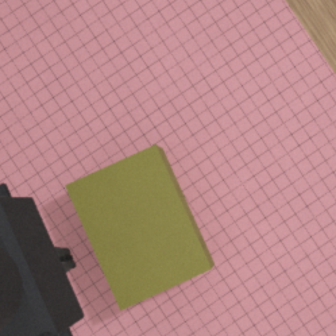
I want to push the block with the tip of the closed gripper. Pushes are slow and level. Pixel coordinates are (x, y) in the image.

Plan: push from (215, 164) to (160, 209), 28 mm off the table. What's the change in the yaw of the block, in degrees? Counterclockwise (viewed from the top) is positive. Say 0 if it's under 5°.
0

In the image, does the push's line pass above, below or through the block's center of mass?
Through it

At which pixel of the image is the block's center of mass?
(142, 226)

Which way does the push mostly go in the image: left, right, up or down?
left
